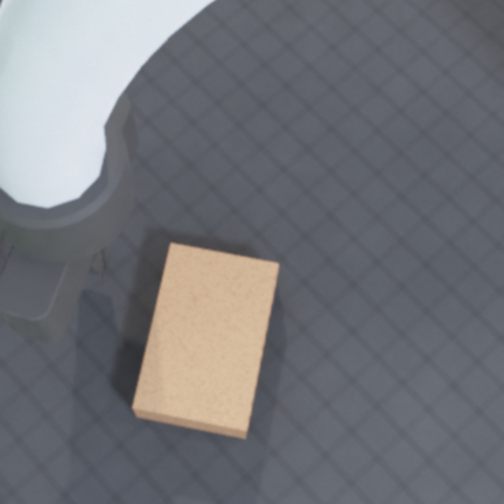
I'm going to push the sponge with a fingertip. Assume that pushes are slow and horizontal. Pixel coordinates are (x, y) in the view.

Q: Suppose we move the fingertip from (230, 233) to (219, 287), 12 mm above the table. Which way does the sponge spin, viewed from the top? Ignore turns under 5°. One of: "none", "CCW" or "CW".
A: none
